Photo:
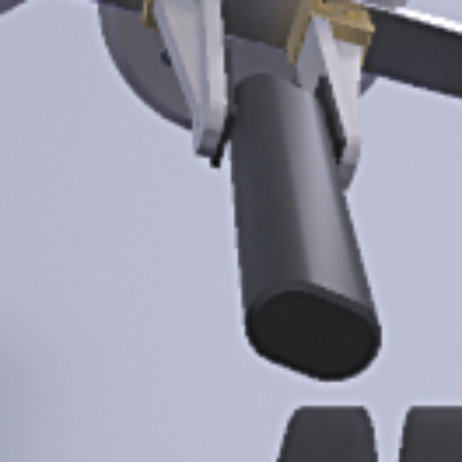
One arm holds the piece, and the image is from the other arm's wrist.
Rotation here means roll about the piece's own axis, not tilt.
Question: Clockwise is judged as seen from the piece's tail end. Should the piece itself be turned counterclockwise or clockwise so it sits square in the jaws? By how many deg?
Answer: 11° clockwise
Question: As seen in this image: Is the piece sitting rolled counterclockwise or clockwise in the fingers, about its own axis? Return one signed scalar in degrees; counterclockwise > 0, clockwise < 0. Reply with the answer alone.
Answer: -11
